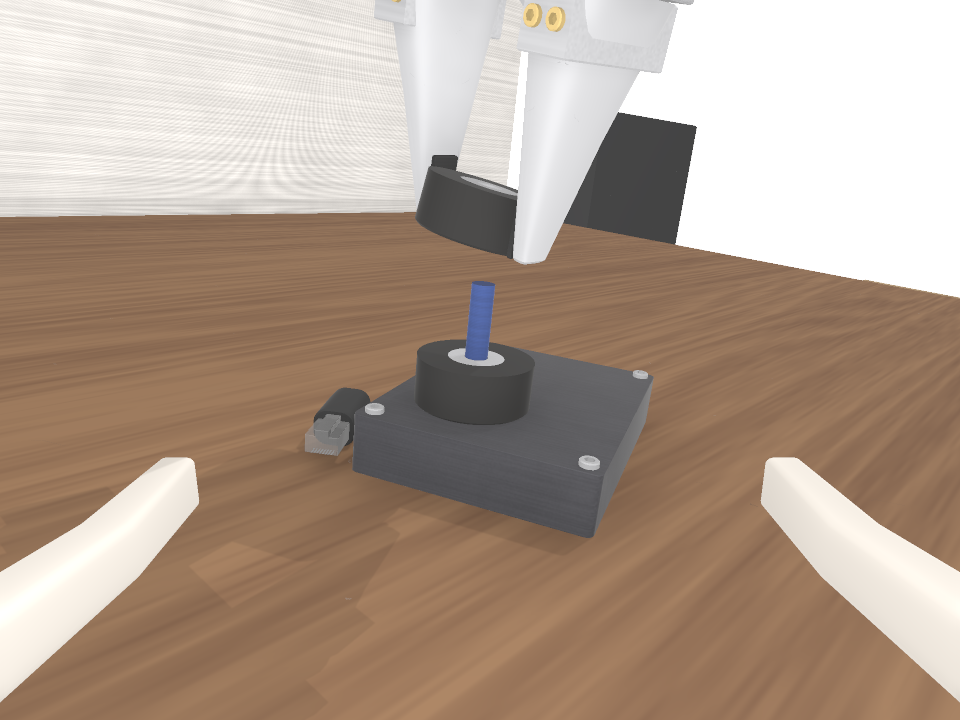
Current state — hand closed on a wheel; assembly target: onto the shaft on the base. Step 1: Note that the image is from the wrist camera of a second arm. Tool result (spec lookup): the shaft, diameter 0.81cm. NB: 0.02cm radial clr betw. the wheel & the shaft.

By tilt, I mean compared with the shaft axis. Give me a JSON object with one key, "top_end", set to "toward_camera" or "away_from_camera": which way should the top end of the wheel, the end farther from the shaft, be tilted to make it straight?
{"top_end": "away_from_camera"}
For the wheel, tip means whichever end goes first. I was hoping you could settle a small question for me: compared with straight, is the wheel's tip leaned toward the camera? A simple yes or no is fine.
No
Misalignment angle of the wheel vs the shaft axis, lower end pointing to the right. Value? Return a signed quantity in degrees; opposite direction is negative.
-11.4
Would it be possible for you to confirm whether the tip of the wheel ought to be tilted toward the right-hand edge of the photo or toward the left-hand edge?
It ought to be tilted toward the right-hand edge.
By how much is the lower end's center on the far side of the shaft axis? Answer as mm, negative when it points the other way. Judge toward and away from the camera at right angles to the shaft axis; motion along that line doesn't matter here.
0.1
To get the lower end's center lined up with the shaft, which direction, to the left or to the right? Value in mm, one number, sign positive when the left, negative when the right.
-4.6
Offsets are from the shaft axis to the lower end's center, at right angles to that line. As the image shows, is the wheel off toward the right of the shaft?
No
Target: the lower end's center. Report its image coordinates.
(474, 237)
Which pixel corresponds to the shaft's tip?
(483, 283)
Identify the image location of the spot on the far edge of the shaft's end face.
(483, 281)
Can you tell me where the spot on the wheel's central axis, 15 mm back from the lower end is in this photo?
(487, 193)
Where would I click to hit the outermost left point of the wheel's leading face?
(414, 218)
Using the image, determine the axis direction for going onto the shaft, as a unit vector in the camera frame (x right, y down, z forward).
[-0.10, 0.95, 0.30]
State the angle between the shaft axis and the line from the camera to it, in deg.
78.5 deg
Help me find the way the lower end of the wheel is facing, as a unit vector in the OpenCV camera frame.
[-0.29, 0.90, 0.32]
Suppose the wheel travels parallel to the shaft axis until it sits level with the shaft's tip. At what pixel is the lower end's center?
(470, 282)
